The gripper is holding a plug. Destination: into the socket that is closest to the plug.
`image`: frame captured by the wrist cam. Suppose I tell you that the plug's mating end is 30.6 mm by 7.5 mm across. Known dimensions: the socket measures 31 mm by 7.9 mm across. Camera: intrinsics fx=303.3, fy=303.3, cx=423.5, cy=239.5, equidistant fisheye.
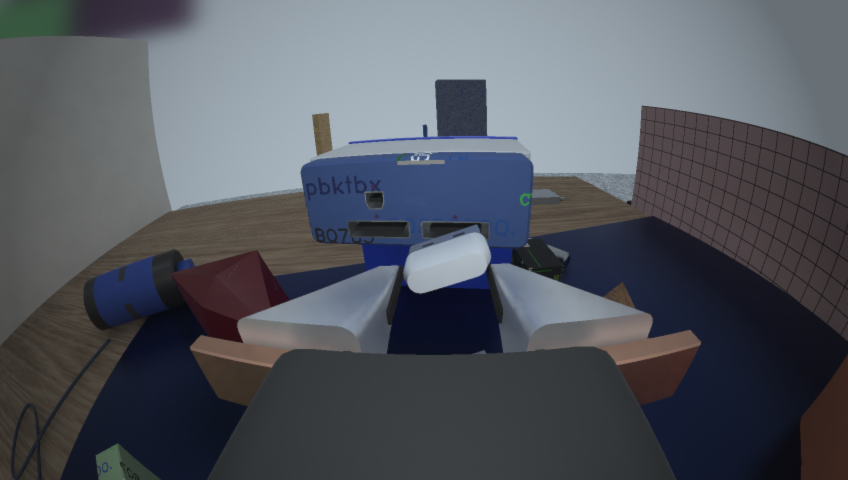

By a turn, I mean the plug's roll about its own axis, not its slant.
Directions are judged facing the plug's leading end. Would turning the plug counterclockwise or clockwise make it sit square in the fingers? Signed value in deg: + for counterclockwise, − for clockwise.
18.3
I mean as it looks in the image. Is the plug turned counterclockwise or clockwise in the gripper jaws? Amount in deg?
counterclockwise, 18.3°
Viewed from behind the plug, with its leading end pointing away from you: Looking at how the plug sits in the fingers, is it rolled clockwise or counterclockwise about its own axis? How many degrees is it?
counterclockwise, 18.3°
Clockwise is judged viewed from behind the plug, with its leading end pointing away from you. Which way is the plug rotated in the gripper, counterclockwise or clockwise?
counterclockwise
